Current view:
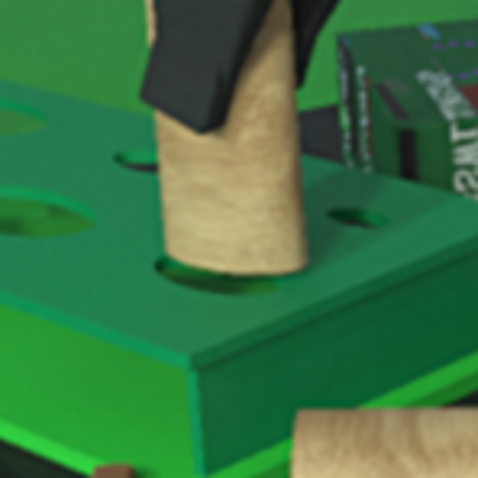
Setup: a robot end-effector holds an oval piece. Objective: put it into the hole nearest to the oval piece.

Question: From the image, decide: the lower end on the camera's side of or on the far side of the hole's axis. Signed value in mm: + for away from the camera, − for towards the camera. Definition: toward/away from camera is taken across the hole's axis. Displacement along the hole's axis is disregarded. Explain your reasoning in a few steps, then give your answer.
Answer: Lower end at [235, 254], hole at [218, 273]
Gap along the axis ≈ 2.5 mm
Pushed straight in, it lands at [236, 265]
Its miss has a component of 6.4 px away from the camera
Scale that way ≈ 1.7 px/mm
Offset = 6.4 / 1.7 = 3.8 mm
So: +3.8
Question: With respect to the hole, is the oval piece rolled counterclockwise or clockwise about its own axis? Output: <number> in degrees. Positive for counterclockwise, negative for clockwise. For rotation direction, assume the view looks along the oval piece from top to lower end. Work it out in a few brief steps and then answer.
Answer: Across its lower end, its midline runs from [172, 242] to [301, 266]
Matched to the hole, that would run from [182, 238] to [292, 271]
So it's rolled about 11° counterclockwise
So: +11
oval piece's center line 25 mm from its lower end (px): [227, 139]
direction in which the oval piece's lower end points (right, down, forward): [0.09, 0.97, 0.21]
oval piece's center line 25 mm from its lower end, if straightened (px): [227, 139]
